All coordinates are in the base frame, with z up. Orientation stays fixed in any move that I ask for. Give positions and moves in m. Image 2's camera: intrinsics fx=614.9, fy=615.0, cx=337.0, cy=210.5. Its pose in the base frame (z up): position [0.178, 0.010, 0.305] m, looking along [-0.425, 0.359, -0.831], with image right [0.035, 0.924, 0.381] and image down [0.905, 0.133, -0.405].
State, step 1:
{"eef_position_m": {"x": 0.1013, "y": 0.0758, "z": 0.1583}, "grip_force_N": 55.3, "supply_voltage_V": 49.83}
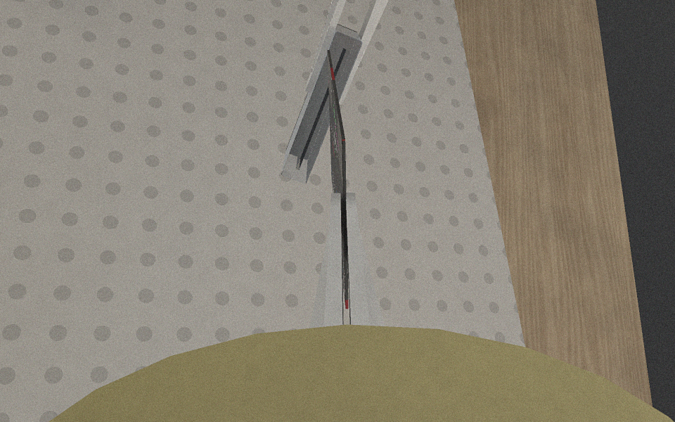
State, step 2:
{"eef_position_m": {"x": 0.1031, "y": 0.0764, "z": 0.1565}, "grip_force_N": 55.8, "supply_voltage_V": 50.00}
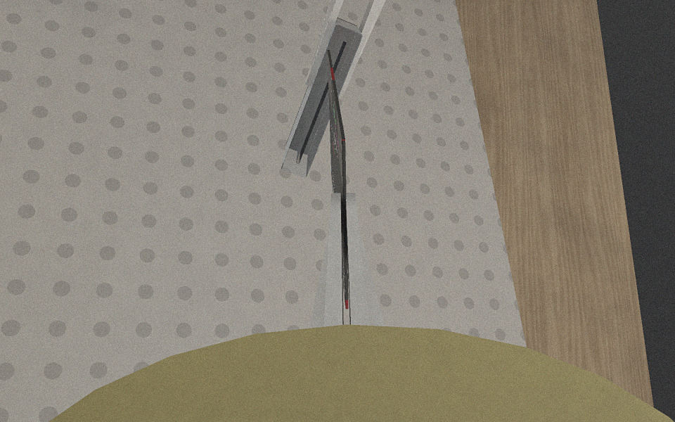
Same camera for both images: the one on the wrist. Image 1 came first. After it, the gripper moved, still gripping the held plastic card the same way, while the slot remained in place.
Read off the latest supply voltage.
50.00 V

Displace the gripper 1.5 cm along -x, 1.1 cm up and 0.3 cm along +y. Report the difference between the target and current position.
{"x": -0.0150, "y": 0.0030, "z": 0.0110}

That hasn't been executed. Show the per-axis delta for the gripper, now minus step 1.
{"x": 0.0018, "y": 0.0006, "z": -0.0018}
